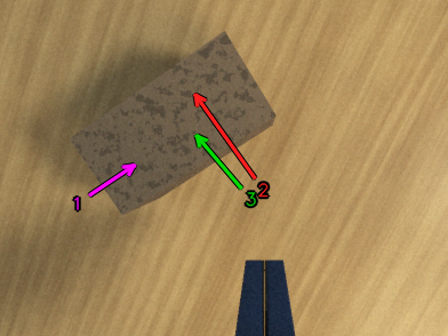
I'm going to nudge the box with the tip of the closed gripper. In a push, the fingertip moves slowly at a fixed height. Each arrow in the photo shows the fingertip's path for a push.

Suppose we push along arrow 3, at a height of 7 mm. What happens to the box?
It slides along with almost no turn.
